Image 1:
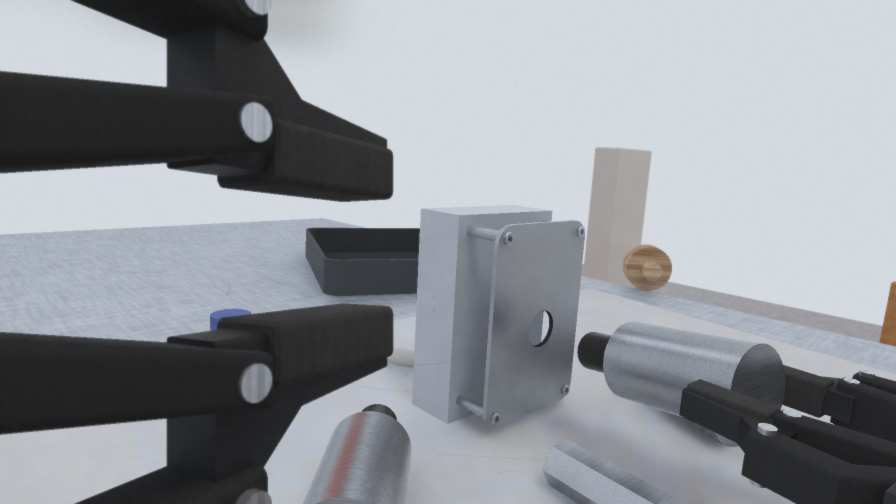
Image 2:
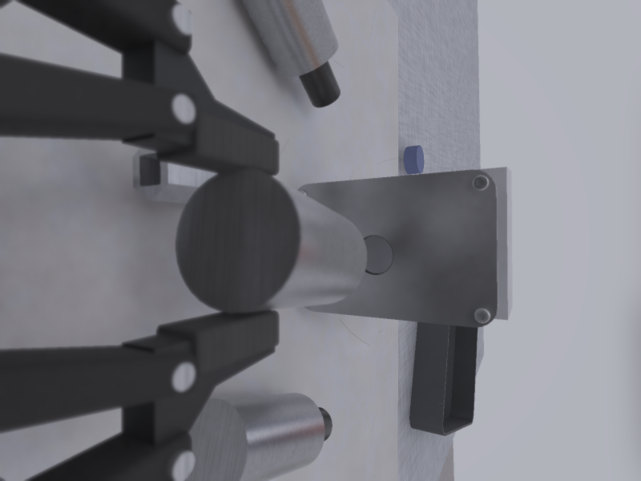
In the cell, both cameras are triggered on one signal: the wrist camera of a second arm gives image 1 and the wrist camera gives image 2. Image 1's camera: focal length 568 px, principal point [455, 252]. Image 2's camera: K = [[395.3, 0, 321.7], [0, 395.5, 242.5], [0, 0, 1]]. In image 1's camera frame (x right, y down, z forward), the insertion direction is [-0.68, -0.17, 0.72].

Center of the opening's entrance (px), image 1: [541, 328]
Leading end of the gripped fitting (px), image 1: [590, 349]
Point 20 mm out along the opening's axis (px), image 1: [576, 340]
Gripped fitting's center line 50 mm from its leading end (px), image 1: [688, 374]
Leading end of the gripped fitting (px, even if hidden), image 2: [342, 262]
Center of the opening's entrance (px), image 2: [374, 255]
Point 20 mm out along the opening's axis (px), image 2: [355, 260]
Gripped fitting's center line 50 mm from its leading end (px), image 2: [287, 250]
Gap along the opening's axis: 28.1 mm
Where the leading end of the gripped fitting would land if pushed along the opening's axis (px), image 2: [370, 254]
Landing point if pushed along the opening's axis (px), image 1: [540, 332]
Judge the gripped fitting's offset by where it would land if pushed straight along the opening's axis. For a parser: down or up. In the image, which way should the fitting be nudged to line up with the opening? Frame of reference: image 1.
up
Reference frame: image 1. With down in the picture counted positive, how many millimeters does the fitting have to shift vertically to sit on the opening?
-1.9 mm
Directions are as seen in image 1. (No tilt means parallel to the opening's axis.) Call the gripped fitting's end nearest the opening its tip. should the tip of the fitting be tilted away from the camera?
no
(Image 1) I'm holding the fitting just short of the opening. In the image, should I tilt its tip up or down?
Up
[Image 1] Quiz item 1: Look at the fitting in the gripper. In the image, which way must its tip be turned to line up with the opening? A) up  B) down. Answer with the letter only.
A
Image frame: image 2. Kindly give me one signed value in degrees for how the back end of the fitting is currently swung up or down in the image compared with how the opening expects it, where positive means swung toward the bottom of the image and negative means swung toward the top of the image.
-8°
